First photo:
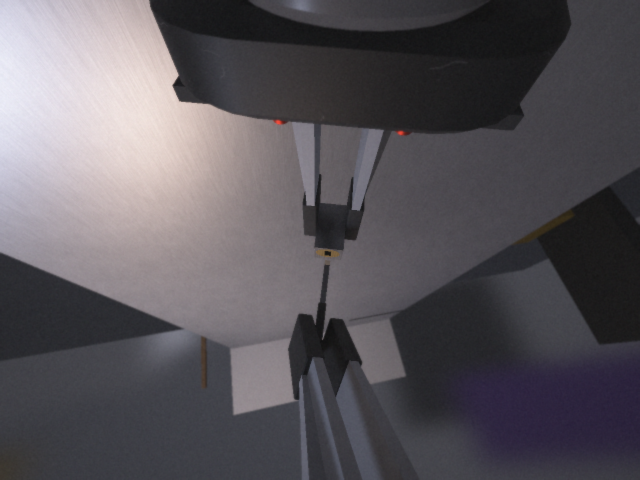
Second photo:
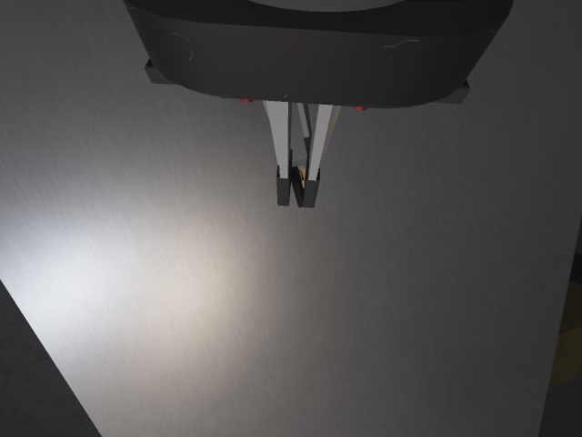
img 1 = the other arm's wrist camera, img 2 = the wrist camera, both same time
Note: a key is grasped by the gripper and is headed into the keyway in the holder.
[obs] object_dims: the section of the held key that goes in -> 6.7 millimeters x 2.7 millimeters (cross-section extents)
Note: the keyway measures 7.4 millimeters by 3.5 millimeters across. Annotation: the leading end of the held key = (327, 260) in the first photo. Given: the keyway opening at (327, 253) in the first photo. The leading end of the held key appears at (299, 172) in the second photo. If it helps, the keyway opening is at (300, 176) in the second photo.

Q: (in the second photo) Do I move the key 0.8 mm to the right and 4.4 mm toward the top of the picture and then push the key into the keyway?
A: Not yet. That move goes the wrong way. Move the key 0.8 mm to the right and 4.4 mm toward the bottom of the picture. Then push it straight in.
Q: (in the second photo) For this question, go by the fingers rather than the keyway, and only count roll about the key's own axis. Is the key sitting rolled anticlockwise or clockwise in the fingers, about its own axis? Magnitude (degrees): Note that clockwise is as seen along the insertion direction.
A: Can't tell exactly from this view: probably between 3 degrees anticlockwise and 31 degrees anticlockwise. I'd look again from closer, or from another side.
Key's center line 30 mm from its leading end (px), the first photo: (320, 321)
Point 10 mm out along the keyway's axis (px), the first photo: (325, 271)
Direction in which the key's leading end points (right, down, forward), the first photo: [0.12, -0.93, 0.34]
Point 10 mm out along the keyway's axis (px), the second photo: (300, 179)
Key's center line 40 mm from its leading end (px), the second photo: (297, 190)
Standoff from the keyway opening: 5.5 mm
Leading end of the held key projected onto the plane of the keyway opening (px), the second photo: (300, 170)
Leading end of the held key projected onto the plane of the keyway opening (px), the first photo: (328, 250)
